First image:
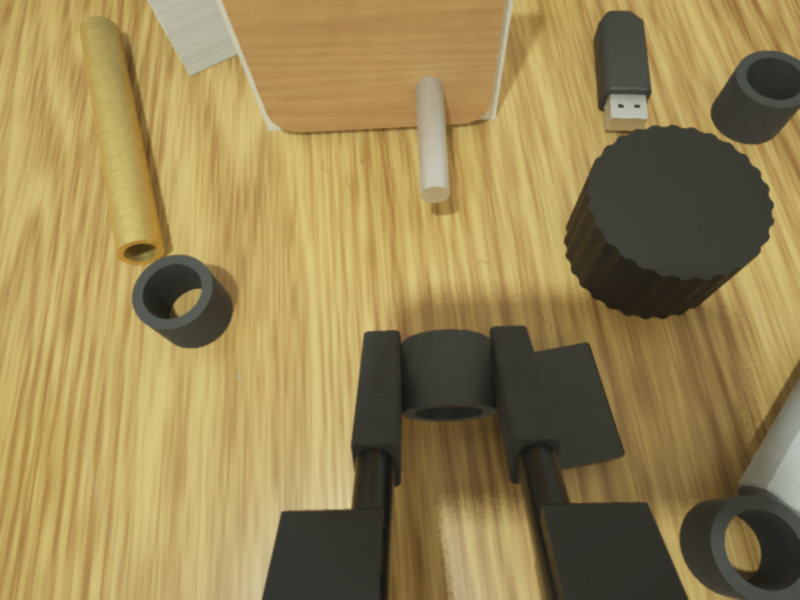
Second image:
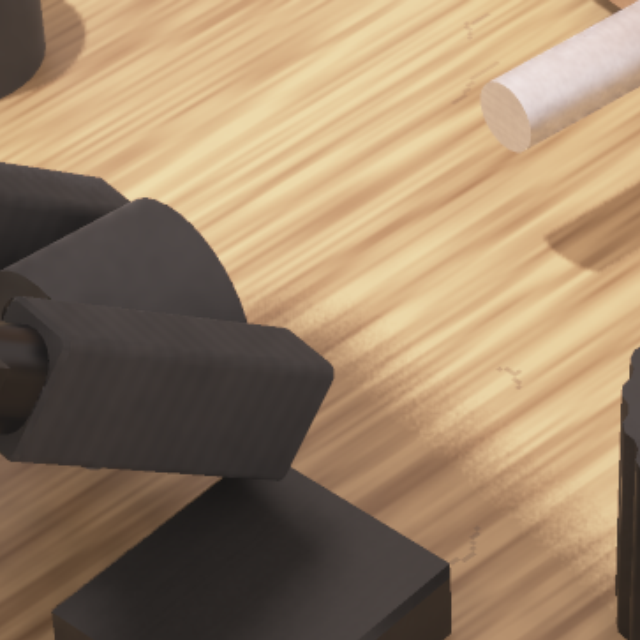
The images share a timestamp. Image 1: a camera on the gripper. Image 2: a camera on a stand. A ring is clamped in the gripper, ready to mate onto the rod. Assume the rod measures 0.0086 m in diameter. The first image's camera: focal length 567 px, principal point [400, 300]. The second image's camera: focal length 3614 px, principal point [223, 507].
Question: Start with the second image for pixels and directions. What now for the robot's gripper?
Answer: It's lined up and straight, so push it straight on.
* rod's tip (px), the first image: [435, 194]
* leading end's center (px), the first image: [445, 343]
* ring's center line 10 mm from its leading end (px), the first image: [447, 381]
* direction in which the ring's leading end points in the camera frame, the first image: [-0.02, -0.93, 0.38]
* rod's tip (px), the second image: [505, 117]
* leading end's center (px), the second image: [187, 295]
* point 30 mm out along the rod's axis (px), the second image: [293, 233]
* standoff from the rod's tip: 45.0 mm
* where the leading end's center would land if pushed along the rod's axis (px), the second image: [509, 118]
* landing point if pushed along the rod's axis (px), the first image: [437, 194]
